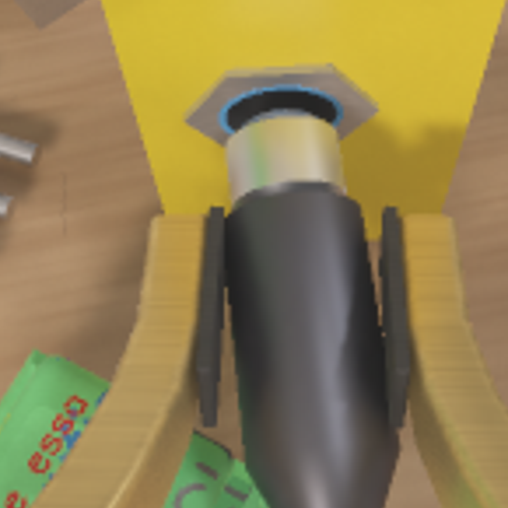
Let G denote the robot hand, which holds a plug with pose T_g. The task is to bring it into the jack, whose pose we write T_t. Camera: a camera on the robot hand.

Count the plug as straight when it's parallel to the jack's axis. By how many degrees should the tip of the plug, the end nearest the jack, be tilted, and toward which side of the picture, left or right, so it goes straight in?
4° to the right

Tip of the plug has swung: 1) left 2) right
1

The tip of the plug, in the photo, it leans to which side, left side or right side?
left

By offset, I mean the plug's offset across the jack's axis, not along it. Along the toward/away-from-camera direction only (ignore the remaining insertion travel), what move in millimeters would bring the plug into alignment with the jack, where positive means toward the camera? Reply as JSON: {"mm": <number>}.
{"mm": -5}

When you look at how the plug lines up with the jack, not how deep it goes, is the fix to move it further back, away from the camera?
Yes

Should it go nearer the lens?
No
